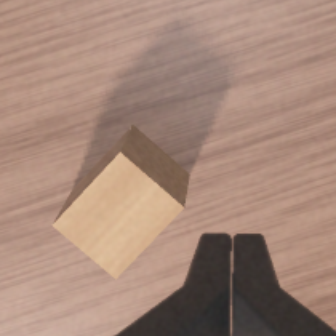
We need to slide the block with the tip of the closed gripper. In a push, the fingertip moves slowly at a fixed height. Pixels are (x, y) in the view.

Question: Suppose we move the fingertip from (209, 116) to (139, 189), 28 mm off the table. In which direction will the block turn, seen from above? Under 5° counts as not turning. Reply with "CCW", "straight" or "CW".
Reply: straight
